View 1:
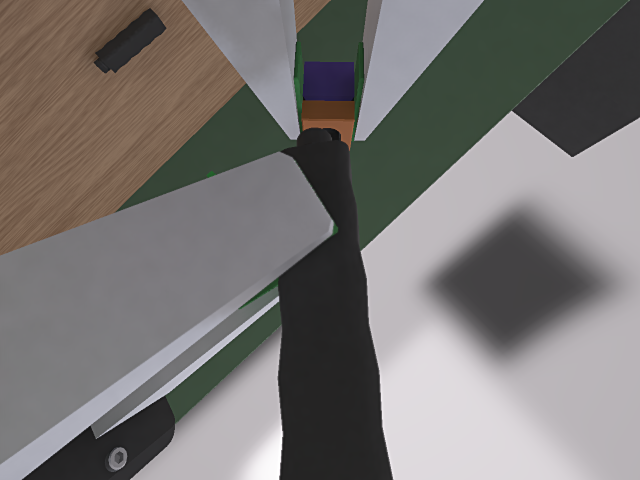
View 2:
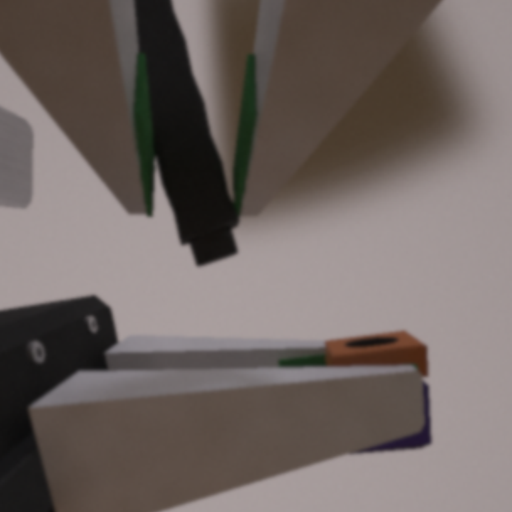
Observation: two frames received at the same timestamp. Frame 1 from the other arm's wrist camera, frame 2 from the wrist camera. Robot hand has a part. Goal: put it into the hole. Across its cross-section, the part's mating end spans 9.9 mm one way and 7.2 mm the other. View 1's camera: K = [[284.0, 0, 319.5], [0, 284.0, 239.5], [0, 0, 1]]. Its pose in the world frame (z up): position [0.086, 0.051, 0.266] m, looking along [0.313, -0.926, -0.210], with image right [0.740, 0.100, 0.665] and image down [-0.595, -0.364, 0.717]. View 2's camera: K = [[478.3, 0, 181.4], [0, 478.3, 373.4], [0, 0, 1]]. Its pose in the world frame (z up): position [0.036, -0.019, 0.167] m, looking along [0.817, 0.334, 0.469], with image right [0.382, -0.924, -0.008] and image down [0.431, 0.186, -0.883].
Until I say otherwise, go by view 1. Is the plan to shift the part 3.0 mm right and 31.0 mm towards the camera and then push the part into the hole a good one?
Not yet. That move goes the wrong way. Swing the part's back end 5 degrees left and 10 degrees away from the camera, pivoting on its tip. Turn it 9 degrees clockwise, as seen from its back end. Shift the part 3.0 mm right and 31.0 mm away from the camera. Then slide it straight in.
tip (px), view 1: [315, 145]
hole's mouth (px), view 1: [327, 139]
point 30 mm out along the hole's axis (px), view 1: [325, 224]
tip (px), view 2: [217, 260]
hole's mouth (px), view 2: [371, 342]
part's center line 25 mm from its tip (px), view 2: [182, 146]
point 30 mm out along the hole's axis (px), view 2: [360, 202]
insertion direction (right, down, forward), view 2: [0.17, 0.95, 0.25]
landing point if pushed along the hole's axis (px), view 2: [232, 361]
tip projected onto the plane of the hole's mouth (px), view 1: [318, 55]
